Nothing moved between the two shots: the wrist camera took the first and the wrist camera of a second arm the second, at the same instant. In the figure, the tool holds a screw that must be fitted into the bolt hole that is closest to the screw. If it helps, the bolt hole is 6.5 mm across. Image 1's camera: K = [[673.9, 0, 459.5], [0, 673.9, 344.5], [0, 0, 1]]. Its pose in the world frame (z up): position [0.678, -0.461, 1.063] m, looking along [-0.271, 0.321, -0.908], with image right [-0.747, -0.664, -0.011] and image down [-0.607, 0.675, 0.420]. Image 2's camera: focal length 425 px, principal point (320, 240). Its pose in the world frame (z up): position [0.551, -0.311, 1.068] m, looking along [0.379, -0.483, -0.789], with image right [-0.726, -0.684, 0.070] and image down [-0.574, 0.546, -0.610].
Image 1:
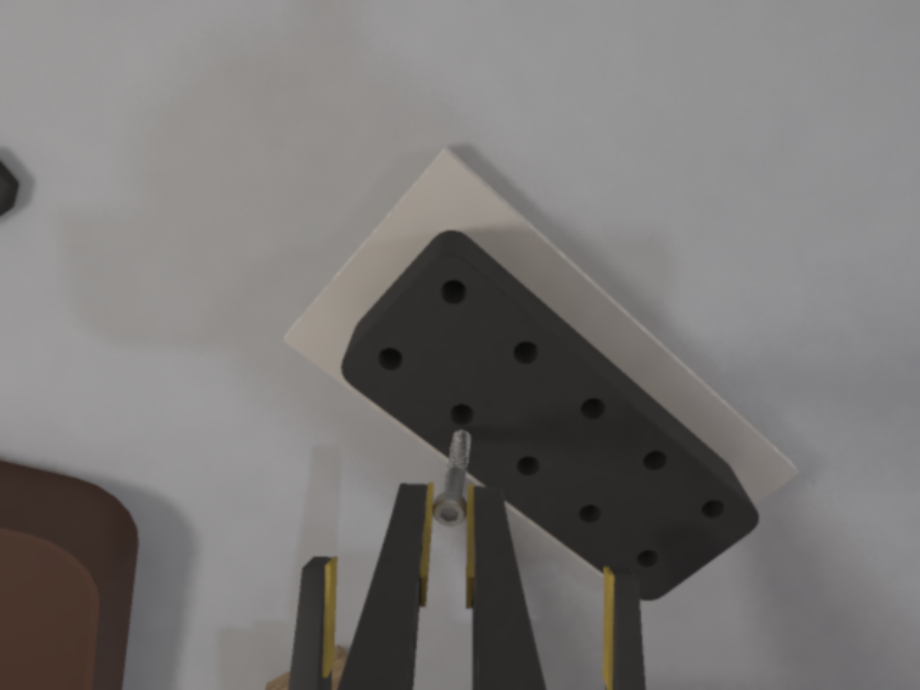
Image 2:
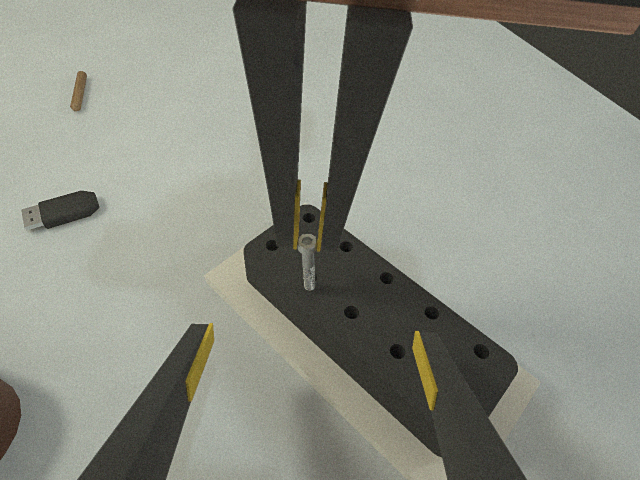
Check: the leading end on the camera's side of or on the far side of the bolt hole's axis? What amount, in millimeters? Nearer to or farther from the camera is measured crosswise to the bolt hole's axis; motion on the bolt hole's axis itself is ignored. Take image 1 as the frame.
Far side, 6 mm

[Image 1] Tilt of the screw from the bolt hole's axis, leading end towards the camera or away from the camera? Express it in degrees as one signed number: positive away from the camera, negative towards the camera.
0
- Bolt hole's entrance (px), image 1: (461, 414)
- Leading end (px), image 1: (461, 437)
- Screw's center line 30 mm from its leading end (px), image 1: (450, 508)
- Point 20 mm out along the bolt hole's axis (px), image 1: (461, 457)
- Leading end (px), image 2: (309, 286)
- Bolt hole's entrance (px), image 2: (310, 277)
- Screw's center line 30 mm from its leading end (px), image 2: (307, 244)
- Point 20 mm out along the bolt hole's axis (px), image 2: (312, 250)
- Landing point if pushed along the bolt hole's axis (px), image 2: (309, 288)
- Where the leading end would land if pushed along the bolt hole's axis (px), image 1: (462, 433)
